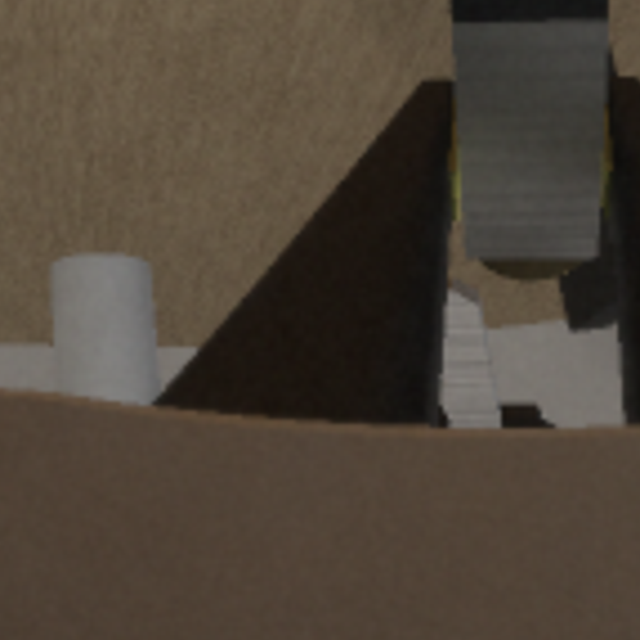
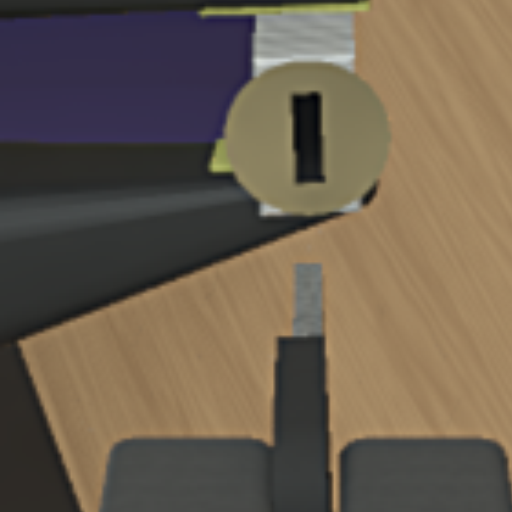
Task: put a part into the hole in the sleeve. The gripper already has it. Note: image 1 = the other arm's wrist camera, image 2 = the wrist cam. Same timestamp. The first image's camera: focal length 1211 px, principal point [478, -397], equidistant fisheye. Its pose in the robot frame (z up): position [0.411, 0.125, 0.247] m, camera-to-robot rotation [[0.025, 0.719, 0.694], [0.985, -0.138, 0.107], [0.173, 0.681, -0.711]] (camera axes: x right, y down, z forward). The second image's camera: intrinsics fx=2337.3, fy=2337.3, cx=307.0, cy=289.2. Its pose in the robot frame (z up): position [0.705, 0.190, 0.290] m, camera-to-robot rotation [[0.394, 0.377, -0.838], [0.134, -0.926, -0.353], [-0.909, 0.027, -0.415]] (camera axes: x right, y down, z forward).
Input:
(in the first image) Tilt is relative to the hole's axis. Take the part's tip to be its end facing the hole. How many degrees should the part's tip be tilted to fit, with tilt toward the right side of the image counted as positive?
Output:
4°
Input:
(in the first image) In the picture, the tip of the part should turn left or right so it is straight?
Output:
right
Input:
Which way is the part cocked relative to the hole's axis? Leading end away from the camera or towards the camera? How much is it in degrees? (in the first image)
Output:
0 degrees
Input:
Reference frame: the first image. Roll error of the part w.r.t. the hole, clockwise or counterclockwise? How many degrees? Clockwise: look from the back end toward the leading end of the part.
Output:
0 degrees
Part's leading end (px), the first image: [441, 283]
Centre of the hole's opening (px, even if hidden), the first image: [531, 232]
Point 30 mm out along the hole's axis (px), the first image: [531, 379]
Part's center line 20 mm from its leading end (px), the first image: [461, 377]
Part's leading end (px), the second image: [310, 295]
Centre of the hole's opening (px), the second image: [307, 138]
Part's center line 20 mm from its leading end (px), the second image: [309, 392]
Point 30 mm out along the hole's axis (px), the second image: [307, 289]
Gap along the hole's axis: 9 mm
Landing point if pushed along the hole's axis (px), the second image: [310, 250]
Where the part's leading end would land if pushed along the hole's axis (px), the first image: [437, 233]
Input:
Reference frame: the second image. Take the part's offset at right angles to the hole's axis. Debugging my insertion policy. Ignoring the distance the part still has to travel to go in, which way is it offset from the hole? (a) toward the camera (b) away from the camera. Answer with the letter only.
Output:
b
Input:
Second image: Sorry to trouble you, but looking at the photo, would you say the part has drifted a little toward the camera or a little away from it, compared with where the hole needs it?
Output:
away
